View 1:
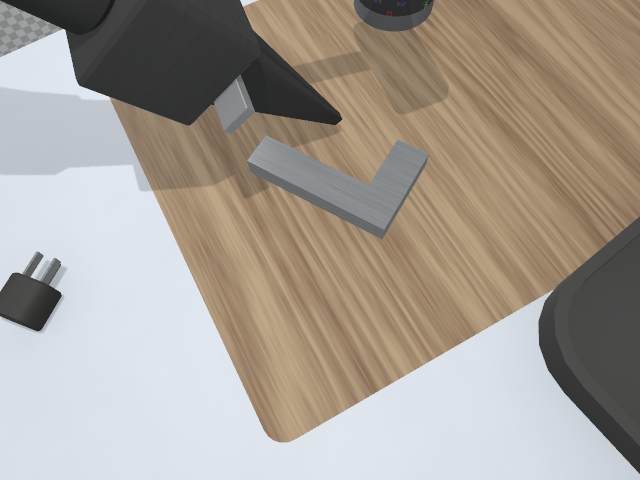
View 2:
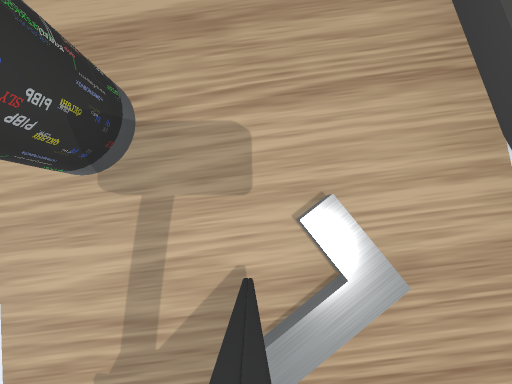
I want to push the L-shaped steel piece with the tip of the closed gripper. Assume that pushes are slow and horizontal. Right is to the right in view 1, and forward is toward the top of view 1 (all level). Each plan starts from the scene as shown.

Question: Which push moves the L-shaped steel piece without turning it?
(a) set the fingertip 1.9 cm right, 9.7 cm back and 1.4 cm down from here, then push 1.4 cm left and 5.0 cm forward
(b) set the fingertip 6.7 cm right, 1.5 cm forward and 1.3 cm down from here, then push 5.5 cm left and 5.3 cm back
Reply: (b)

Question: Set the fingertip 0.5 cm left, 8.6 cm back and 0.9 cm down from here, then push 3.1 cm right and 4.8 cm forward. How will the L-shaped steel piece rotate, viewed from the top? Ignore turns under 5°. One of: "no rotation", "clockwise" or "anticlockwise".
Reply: anticlockwise

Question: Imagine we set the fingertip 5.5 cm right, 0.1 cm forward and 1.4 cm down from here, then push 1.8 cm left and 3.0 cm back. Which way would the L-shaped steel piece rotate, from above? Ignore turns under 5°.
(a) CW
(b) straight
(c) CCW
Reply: a

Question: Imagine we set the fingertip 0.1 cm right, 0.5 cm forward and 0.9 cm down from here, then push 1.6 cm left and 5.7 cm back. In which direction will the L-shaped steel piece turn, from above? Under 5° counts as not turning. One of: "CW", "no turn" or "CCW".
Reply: CCW

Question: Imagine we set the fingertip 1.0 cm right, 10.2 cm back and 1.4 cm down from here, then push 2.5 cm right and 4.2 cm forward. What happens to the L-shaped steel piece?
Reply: It slides, and turns counterclockwise by about 20° (seen from above).

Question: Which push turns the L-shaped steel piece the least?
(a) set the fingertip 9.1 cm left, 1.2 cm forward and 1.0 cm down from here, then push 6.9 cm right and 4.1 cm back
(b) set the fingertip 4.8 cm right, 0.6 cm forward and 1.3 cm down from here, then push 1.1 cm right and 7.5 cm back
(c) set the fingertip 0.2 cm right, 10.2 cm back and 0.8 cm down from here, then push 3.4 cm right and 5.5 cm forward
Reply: (a)

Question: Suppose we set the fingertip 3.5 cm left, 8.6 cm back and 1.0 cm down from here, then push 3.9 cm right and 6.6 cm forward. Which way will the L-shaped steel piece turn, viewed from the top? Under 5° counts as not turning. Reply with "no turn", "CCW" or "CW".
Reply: CW

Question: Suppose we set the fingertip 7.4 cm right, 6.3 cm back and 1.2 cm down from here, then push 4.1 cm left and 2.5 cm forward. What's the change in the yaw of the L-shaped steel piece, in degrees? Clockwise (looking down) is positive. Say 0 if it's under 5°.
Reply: -10
